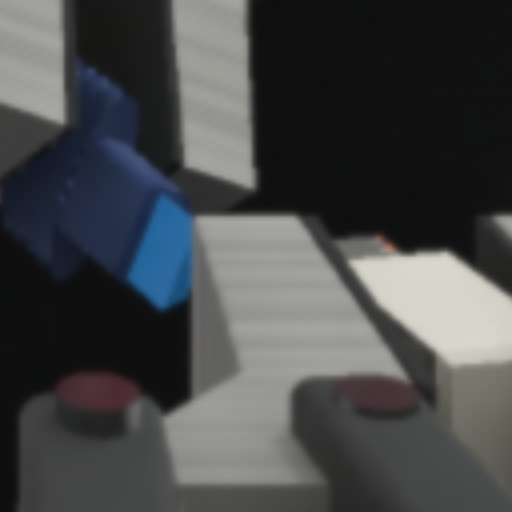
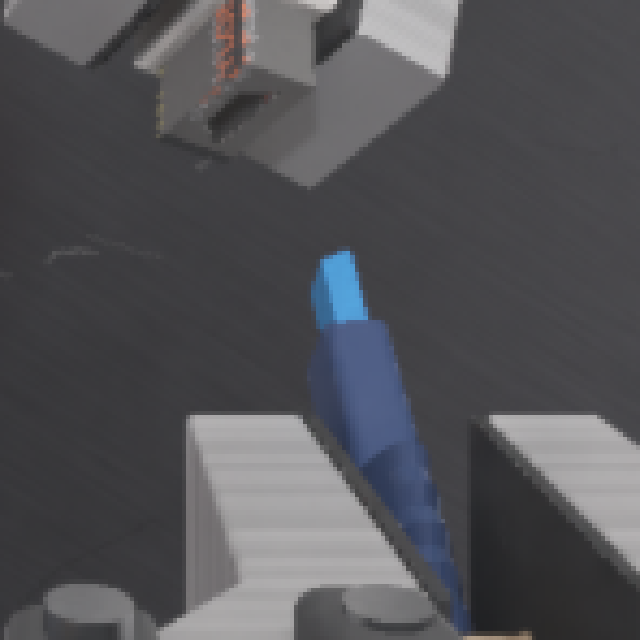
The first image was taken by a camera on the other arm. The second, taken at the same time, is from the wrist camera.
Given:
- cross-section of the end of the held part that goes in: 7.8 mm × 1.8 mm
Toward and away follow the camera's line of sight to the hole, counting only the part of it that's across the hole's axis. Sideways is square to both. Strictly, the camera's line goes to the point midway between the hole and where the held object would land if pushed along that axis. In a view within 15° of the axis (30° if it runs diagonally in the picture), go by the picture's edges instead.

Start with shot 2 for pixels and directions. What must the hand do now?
Tilt the held part's rear end 9° to the left, pivoting on its tip. Turn it 23° clockwise, as seen from its rear end. Shift the held part 6.7 mm to the left and 3.8 mm toward the viewer. Then slide it straight in.
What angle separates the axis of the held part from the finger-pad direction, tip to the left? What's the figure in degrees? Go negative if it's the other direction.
2
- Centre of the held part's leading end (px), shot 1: [188, 269]
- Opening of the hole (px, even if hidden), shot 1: [339, 325]
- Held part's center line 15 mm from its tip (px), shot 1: [105, 197]
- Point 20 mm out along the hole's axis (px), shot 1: [237, 233]
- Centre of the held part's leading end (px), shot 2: [327, 275]
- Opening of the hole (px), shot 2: [234, 114]
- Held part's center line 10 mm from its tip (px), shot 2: [357, 399]
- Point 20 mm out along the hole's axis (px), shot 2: [238, 347]
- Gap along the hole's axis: 11.8 mm
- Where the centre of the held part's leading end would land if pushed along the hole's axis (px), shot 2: [320, 142]
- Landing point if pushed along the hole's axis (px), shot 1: [246, 327]
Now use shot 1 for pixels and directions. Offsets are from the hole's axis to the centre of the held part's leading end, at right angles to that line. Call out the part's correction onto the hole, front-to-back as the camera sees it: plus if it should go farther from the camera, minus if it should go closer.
+5.8 mm
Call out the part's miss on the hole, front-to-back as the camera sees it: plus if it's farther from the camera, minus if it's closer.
-5.8 mm
